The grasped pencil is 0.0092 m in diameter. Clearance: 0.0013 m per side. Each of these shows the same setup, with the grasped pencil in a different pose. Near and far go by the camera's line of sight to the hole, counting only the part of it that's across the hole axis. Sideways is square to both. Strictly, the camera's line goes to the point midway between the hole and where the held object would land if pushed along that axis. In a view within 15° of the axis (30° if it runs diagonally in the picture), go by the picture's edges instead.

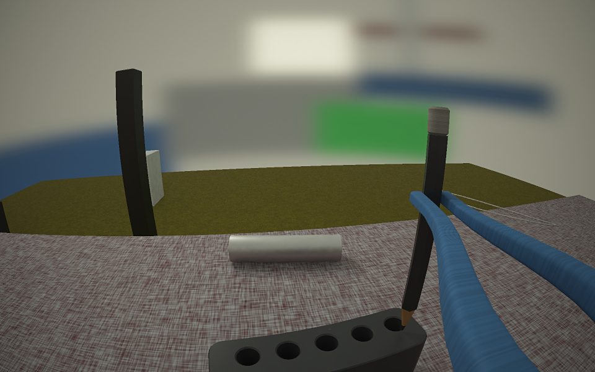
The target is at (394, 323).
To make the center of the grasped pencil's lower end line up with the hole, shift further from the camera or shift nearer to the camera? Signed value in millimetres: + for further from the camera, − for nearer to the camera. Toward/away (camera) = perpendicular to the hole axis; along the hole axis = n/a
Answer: 5.6
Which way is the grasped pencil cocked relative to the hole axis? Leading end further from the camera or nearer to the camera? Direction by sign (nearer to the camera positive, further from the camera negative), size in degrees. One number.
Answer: 0
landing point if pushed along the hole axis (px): (401, 331)
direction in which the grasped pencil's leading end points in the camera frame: [0.00, 0.96, 0.27]
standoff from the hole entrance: 1.3 mm

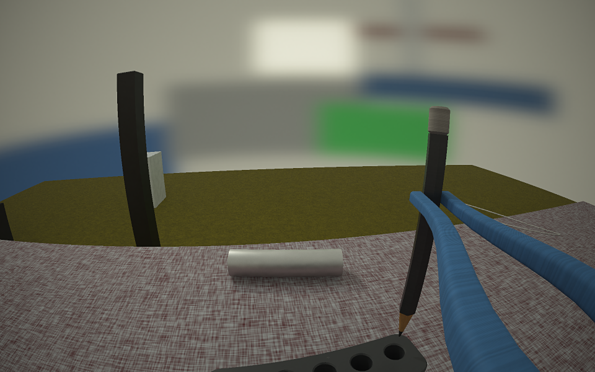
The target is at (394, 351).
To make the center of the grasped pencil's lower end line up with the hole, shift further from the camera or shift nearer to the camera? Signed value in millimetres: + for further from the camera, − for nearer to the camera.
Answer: 0.0
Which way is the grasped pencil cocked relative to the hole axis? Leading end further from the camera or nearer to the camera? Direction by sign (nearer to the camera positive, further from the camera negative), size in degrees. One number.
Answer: 4
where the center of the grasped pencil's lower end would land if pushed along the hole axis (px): (394, 351)
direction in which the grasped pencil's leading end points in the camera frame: [-0.04, 0.98, 0.21]
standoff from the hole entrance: 12.9 mm

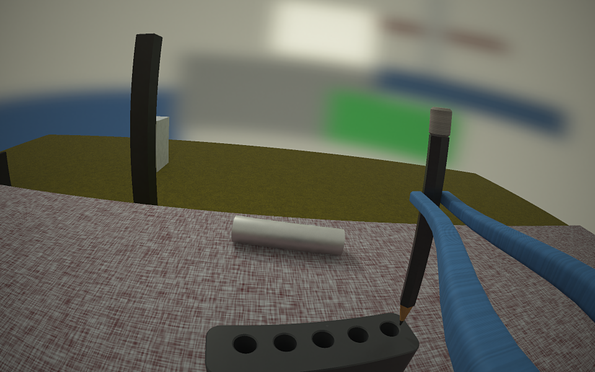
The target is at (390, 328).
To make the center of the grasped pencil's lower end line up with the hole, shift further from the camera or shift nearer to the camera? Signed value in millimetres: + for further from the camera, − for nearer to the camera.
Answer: 1.9
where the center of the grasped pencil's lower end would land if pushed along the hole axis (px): (396, 333)
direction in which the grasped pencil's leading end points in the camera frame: [0.00, 0.95, 0.32]
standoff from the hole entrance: 7.4 mm

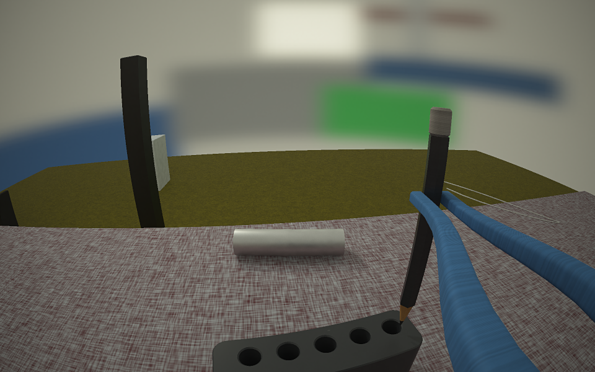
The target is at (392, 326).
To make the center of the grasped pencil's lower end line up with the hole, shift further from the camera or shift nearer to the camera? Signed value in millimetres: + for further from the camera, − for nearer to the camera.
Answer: 3.8
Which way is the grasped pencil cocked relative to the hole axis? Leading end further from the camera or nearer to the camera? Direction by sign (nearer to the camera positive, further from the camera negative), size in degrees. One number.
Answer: 0
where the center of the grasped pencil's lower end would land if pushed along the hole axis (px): (397, 332)
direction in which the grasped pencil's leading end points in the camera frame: [0.00, 0.95, 0.32]
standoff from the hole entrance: 6.7 mm

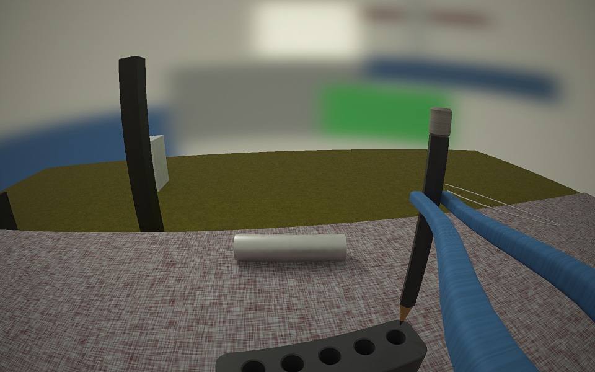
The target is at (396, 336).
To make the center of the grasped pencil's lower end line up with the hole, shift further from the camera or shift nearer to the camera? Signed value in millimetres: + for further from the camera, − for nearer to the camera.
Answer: 0.0
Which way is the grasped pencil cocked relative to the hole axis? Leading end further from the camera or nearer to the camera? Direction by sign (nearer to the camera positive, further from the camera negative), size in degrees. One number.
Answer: 0
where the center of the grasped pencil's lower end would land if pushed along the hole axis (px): (396, 336)
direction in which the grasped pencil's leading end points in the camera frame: [0.00, 0.95, 0.32]
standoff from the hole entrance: 10.4 mm

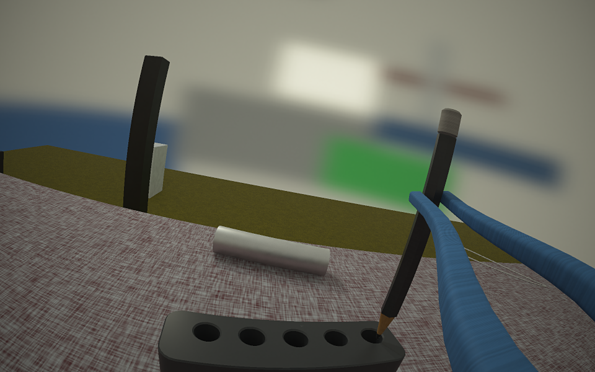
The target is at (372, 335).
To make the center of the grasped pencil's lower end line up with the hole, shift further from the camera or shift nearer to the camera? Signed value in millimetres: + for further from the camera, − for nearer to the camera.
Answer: 2.4
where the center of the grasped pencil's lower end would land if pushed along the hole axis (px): (376, 339)
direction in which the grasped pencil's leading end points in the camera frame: [-0.23, 0.96, 0.17]
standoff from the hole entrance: 0.2 mm

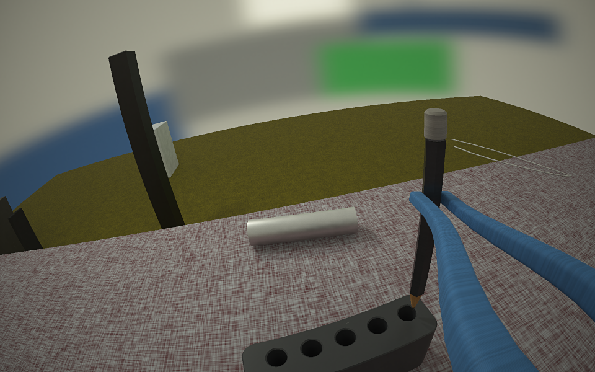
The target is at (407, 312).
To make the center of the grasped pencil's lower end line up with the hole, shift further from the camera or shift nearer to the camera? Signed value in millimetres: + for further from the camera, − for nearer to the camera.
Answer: 1.8
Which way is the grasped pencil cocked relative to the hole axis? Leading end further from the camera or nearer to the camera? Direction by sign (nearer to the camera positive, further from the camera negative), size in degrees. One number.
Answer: 0
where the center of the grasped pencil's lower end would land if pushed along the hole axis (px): (411, 315)
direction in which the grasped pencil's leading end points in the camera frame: [0.14, 0.89, 0.44]
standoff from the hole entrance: 5.9 mm

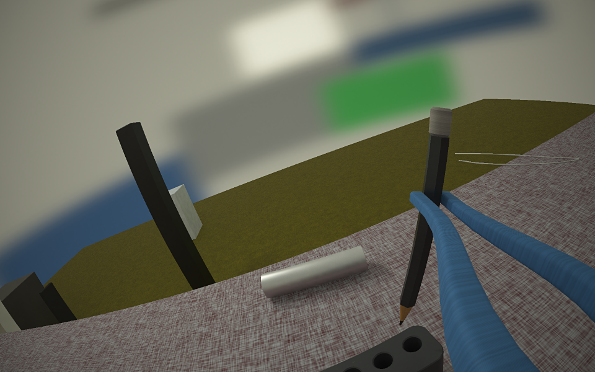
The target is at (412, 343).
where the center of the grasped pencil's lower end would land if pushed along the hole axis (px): (403, 346)
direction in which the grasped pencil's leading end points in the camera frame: [0.00, 0.95, 0.32]
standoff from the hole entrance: 21.9 mm
